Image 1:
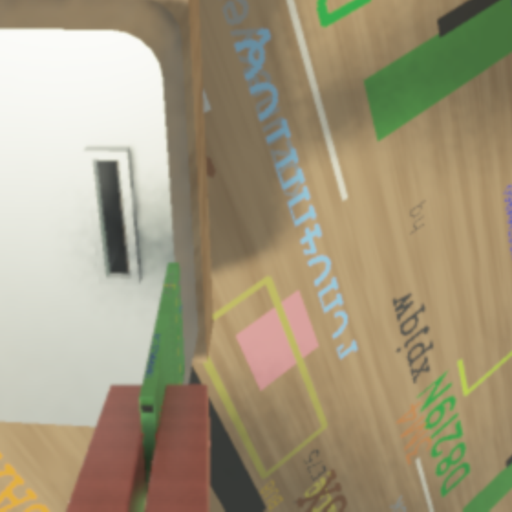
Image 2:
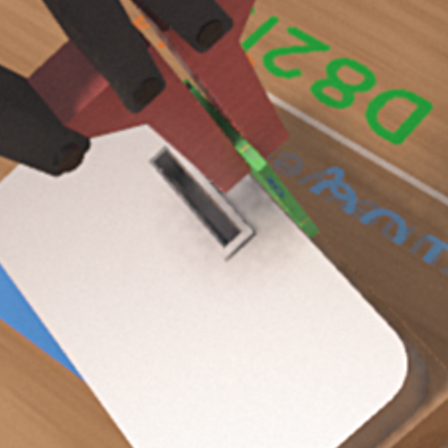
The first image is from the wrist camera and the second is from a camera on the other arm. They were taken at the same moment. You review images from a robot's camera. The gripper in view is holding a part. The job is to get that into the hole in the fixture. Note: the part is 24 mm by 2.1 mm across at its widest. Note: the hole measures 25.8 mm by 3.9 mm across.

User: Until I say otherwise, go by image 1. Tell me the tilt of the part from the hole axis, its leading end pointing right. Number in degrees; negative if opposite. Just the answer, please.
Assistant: -2

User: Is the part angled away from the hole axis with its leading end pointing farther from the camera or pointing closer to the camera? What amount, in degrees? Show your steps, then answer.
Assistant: Leading end at (176, 316)
30 mm back along its center line: (153, 453)
If it were straight, that would be at (142, 464)
The difference has a component of 12.8 px closer to the camera
At about 4.79 px/mm, that's 12.8 / 4.79 = 2.7 mm
Its back end leans asin(2.7 / 30) = 5° that way, so its leading end points farther from the camera
Answer: Farther, 5°

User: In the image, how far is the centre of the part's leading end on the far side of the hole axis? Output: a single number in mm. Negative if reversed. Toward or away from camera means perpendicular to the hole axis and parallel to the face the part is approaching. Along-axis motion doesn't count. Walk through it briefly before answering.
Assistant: Image 1: leading end at (176, 316), hole at (112, 221)
Image 2: leading end at (276, 193), hole at (193, 195)
Let g be the gap along the axis, d the offset away from image 1's camera, and s the offset to the right in image 1
s ≈ 17.3 mm
In image 1 it looks 11.5 mm out along the axis: 0.62 g + 0.78 d - 0.08 s = 11.5
In image 2 it looks -12.3 mm out along the axis: 0.46 g - 0.78 d - 0.41 s = -12.3
Solving: g = 7.1 mm, d = 10.9 mm
Answer: 10.9
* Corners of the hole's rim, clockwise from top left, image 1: (95, 162), (116, 162), (127, 276), (108, 275)
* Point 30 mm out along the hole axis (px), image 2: (135, 148)
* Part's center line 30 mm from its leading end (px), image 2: (224, 127)
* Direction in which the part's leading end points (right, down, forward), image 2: [0.44, 0.36, 0.82]
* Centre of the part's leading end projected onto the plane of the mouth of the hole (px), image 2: (287, 204)
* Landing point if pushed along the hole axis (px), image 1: (182, 290)

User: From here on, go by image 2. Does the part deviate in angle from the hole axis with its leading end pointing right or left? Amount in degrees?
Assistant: 0°

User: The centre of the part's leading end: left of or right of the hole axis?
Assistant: Right
